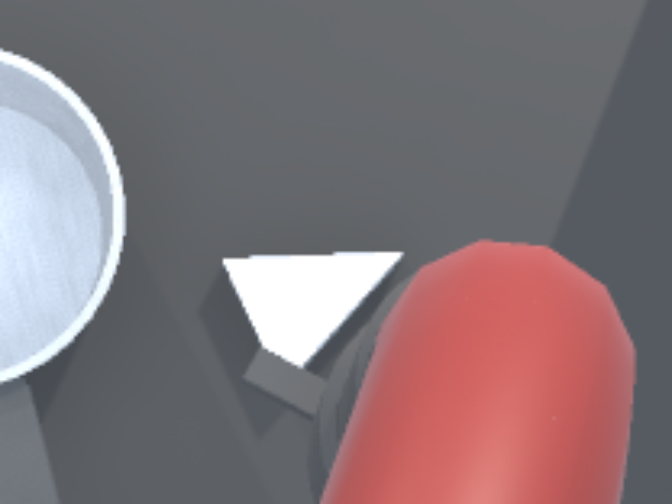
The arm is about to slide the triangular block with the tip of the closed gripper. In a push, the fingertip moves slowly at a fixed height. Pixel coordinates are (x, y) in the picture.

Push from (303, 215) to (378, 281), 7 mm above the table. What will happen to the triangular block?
It slides, and turns clockwise by about 20° (seen from above).
